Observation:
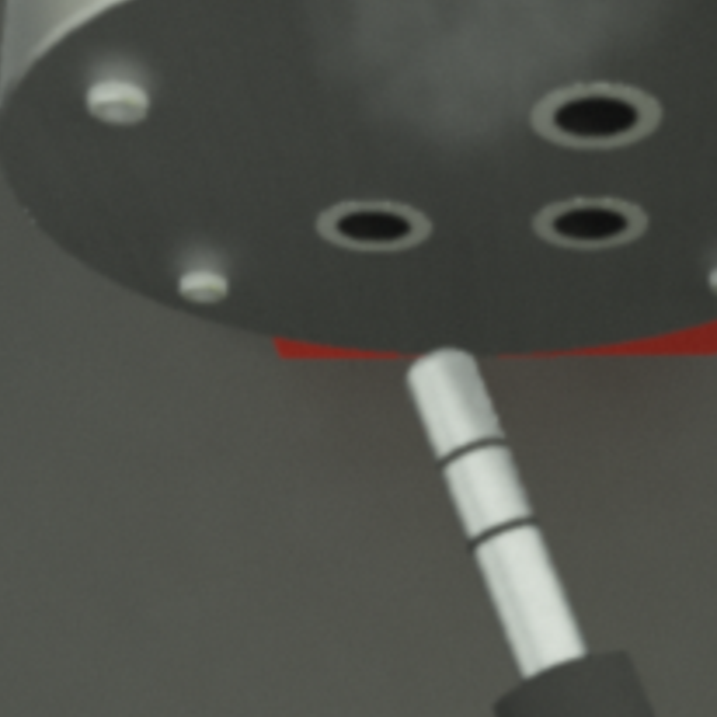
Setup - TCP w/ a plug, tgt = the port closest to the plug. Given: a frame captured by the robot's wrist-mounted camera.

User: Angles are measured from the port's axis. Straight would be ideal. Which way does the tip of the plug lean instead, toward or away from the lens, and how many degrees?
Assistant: Away from the lens, 3°
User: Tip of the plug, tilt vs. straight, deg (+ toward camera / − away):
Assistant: -3°
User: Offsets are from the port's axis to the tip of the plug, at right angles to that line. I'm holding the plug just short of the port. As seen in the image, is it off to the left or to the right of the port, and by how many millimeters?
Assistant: To the right, 5.5 mm
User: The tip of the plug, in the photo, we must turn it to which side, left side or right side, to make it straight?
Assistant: right
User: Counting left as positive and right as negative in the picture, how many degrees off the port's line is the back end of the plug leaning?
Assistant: -21°
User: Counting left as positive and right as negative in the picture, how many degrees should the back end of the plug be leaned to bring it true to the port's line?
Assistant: 21°
